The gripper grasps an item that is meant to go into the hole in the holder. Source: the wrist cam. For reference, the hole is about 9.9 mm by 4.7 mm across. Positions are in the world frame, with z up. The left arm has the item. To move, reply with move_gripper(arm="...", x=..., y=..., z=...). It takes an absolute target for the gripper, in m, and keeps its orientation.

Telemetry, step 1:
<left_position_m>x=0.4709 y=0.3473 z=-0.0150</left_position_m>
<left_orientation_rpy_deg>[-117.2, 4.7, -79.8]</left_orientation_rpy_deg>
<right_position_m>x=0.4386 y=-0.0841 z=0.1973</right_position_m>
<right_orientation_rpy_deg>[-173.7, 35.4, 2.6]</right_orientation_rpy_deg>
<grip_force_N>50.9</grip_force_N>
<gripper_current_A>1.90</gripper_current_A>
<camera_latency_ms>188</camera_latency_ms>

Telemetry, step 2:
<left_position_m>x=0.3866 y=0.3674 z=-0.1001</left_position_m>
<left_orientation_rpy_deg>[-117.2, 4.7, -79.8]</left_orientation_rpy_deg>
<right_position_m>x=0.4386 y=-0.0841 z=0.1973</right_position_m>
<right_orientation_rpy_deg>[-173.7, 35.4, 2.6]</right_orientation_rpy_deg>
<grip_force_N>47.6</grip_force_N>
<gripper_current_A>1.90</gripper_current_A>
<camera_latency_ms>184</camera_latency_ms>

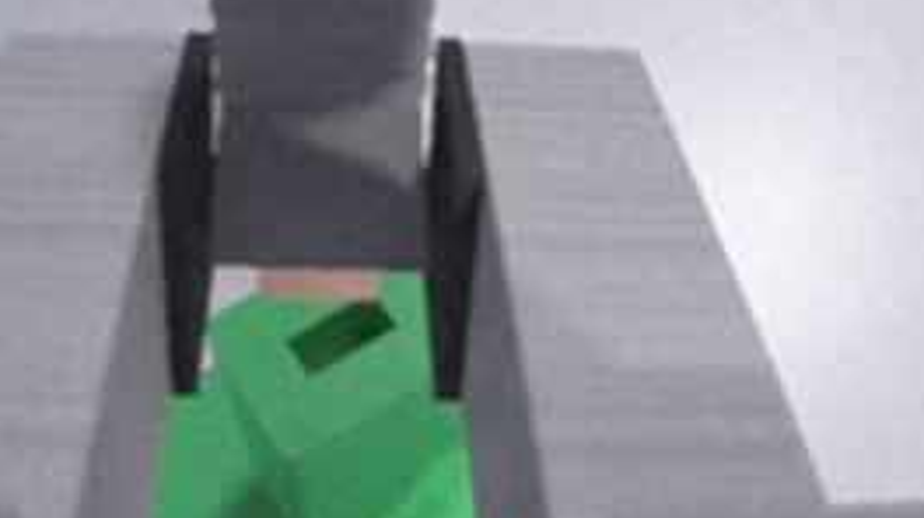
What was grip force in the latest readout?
47.6 N
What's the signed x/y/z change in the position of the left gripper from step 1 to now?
x=-0.0843 y=0.0201 z=-0.0851
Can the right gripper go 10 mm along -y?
move_gripper(arm="right", x=0.4386, y=-0.0941, z=0.1973)
